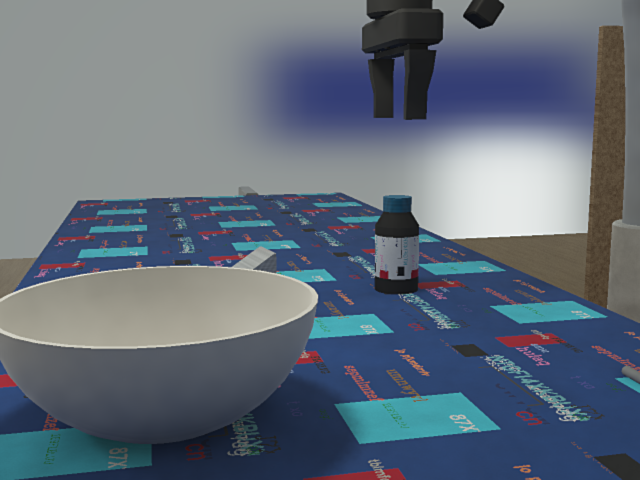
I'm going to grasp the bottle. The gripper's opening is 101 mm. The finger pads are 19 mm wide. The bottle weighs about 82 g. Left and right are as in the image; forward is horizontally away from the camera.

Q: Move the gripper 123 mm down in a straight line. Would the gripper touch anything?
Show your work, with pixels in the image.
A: Path of the gripper's tip: (398, 118) to (396, 244)
Height above the table: 169 mm to 46 mm
Nothing is in the way.
Answer: No
